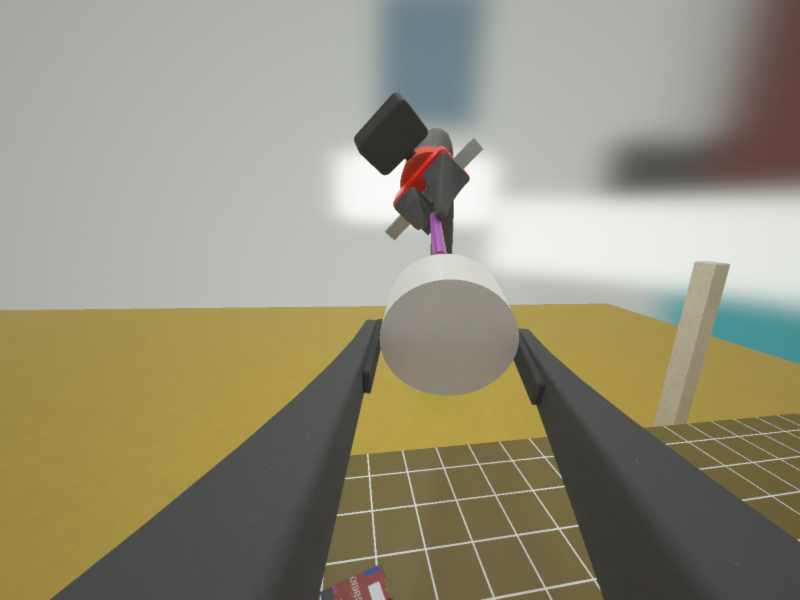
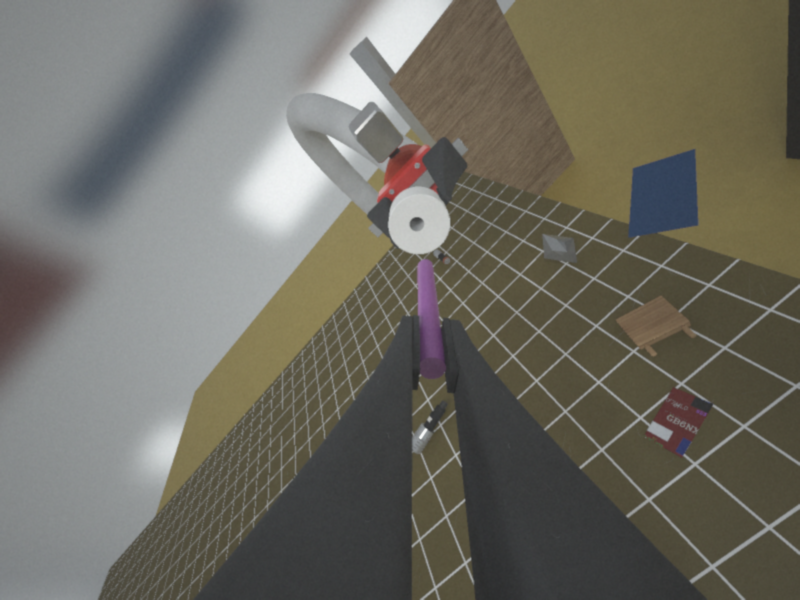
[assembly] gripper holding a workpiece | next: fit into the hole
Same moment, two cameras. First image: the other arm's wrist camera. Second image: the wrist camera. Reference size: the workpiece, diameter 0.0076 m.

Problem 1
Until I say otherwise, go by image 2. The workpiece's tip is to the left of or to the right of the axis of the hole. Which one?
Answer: right
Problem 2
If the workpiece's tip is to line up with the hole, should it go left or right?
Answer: left
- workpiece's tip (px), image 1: (440, 257)
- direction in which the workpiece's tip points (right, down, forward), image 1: [-0.05, 0.51, -0.86]
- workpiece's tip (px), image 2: (425, 266)
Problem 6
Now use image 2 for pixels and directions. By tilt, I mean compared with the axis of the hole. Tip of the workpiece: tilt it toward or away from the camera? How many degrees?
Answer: Toward, 5°
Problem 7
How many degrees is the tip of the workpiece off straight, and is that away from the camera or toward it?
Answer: 5°, away from the camera
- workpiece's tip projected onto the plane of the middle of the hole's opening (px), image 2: (419, 227)
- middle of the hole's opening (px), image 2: (416, 224)
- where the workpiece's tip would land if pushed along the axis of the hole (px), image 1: (446, 309)
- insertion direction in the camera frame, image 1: [-0.07, 0.43, -0.90]
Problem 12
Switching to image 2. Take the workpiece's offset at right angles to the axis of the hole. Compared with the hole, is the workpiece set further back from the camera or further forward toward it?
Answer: Further back
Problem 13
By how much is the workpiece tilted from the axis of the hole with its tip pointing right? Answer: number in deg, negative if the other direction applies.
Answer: 2
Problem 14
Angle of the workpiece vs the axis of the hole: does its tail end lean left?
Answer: yes
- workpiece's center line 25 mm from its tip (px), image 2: (426, 288)
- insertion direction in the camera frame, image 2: [-0.01, -0.52, 0.86]
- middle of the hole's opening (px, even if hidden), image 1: (445, 302)
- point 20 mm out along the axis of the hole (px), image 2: (418, 234)
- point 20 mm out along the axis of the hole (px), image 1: (442, 280)
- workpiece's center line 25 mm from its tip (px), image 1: (437, 241)
